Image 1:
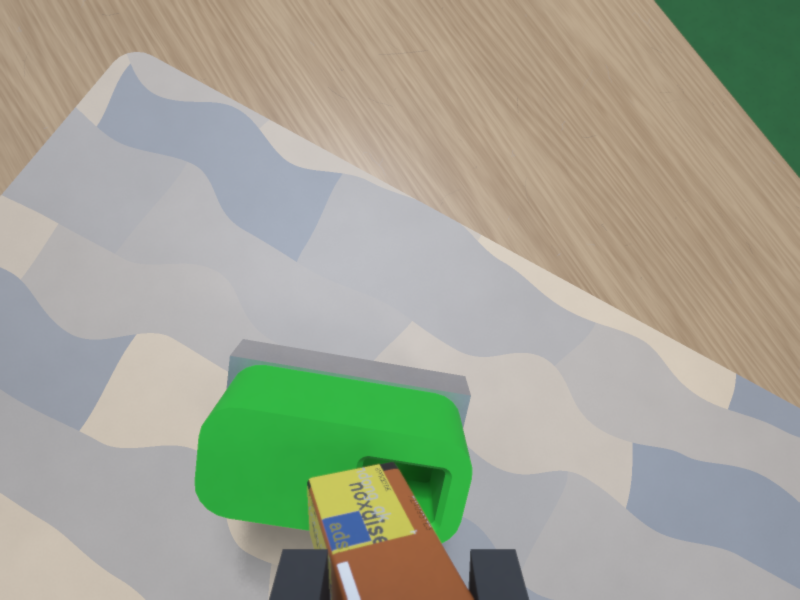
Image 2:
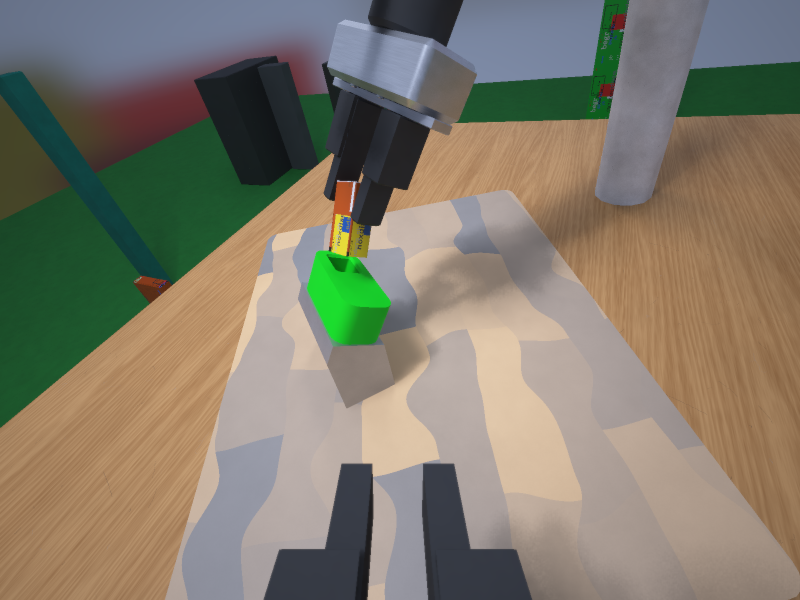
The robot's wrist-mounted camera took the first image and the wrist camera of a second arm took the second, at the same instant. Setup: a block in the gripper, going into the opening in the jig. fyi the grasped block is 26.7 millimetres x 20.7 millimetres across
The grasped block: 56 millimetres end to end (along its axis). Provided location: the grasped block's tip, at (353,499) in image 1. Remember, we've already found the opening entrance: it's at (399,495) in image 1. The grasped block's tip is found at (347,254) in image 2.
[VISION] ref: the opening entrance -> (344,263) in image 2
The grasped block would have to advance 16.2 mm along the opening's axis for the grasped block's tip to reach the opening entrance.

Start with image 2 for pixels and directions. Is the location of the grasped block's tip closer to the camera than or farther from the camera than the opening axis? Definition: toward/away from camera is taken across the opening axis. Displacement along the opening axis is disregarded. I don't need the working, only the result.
Closer

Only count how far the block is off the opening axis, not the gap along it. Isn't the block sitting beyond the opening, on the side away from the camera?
No

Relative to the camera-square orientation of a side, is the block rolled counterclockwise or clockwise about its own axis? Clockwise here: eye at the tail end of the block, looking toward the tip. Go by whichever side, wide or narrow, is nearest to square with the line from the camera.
Counterclockwise

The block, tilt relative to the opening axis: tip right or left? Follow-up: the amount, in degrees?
Right, 9°

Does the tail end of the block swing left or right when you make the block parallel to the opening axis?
Right

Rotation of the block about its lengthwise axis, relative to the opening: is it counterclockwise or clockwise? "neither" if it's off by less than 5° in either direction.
Counterclockwise

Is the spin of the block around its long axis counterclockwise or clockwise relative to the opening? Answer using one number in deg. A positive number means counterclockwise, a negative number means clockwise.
+10

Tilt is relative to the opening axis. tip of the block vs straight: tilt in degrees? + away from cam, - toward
-17°

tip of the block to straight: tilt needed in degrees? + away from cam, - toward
+17°
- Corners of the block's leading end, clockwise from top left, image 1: (306,478), (396,461), (395,517), (309,537)
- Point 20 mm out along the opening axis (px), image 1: (400,536)
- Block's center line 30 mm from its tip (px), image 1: (384,574)
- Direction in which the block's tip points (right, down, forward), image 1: [-0.33, -0.31, 0.89]
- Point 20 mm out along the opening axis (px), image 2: (350,242)
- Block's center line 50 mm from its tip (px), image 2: (356,190)
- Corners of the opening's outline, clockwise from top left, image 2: (328,254), (350,257), (361,272), (338,270)
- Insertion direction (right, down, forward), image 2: [-0.33, 0.84, 0.44]
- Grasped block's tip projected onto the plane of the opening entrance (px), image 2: (342,271)
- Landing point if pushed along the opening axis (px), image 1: (356,468)

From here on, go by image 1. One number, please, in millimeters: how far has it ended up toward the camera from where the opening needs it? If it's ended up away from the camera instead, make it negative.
+9 mm

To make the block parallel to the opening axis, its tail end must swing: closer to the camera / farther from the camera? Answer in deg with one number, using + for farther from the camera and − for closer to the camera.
-2

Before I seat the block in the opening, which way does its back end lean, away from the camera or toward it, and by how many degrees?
Away from the camera, by 2 degrees.

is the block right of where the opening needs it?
no

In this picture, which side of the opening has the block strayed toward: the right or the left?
It has strayed toward the left.
